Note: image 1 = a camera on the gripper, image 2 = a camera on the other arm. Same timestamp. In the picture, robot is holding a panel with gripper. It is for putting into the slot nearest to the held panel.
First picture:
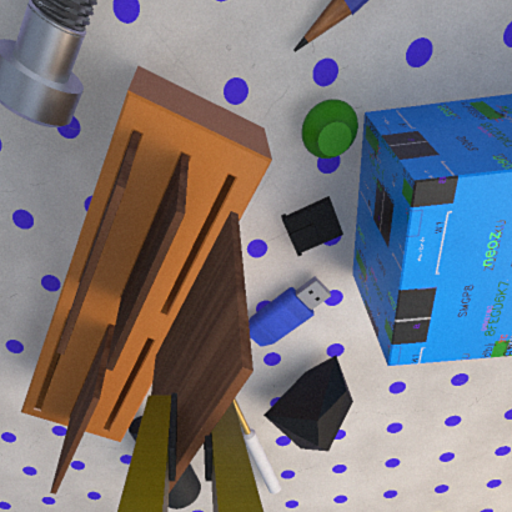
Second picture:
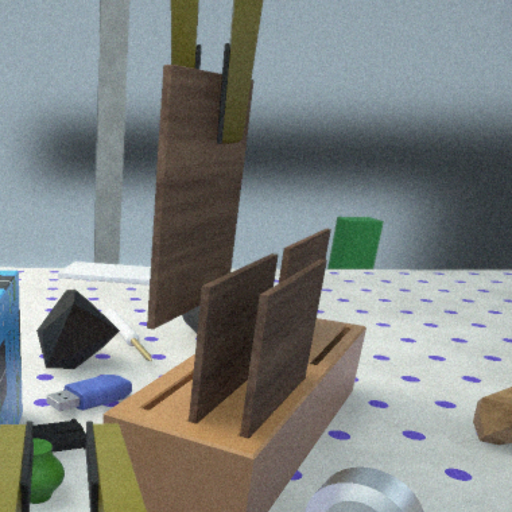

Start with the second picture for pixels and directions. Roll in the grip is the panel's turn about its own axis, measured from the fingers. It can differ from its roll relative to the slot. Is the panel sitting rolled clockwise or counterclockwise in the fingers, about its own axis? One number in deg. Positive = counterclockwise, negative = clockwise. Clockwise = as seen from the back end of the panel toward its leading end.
-24
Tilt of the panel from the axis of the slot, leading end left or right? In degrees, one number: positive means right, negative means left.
0
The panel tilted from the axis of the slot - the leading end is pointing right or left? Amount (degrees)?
0 deg
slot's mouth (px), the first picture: (194, 251)
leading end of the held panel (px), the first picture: (192, 292)
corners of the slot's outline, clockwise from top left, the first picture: (228, 174), (235, 178), (166, 315), (160, 313)
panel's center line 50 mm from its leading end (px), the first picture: (188, 388)
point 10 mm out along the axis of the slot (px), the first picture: (193, 264)
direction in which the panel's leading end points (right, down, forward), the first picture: [0.02, -0.66, 0.75]
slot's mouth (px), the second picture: (185, 379)
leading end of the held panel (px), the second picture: (192, 307)
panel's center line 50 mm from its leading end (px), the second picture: (205, 162)
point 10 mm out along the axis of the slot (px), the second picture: (187, 355)
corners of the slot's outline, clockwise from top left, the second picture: (140, 407), (214, 355), (221, 357), (148, 409)
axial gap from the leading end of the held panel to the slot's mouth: 29 mm
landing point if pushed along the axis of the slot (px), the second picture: (185, 379)
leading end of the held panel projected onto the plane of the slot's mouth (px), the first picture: (194, 251)
